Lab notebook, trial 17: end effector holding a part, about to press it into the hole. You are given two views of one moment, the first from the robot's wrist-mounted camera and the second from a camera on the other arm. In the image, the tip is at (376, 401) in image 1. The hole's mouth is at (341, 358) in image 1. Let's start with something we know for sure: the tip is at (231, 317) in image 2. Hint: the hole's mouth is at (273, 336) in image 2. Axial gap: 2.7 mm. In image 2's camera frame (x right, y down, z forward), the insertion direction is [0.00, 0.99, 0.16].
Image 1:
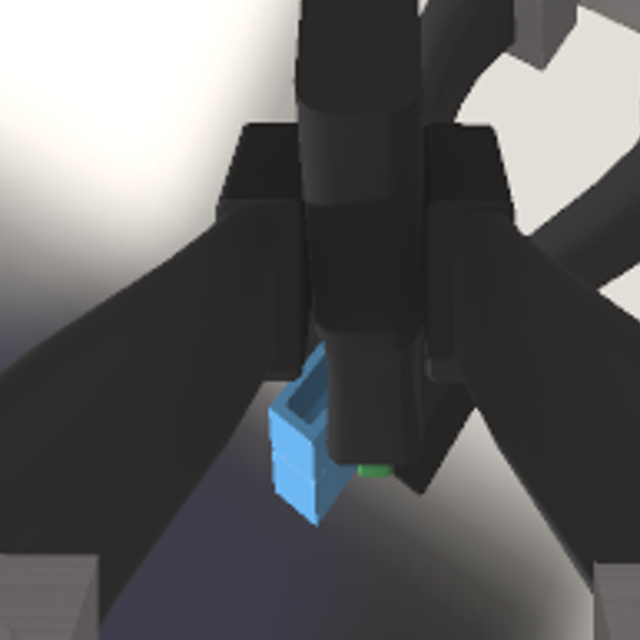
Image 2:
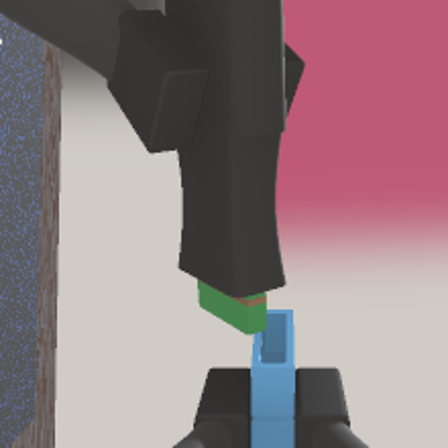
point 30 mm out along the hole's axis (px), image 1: (338, 234)
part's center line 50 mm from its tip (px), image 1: (368, 198)
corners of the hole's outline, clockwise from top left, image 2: (263, 313), (286, 313), (286, 363), (259, 363)
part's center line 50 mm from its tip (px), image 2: (223, 91)
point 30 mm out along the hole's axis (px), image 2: (273, 203)
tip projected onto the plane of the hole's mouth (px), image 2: (231, 329)
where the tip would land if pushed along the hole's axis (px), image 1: (376, 411)
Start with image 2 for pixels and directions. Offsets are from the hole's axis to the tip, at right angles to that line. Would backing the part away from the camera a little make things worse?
Yes
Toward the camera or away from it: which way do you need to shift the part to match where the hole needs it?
Toward
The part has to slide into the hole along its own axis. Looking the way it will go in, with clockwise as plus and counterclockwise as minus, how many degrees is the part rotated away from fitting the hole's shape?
-36°
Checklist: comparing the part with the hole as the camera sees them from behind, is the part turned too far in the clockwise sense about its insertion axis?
No
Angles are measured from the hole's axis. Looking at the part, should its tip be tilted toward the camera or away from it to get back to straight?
away
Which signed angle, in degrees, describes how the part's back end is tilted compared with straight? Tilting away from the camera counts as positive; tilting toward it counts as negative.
+4°
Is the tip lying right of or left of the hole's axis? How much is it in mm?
left, 9.2 mm
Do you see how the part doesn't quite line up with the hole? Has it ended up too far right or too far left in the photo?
It's ended up too far left.
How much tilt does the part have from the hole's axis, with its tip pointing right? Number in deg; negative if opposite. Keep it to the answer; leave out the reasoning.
1
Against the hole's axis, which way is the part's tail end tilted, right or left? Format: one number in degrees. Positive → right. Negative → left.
-1
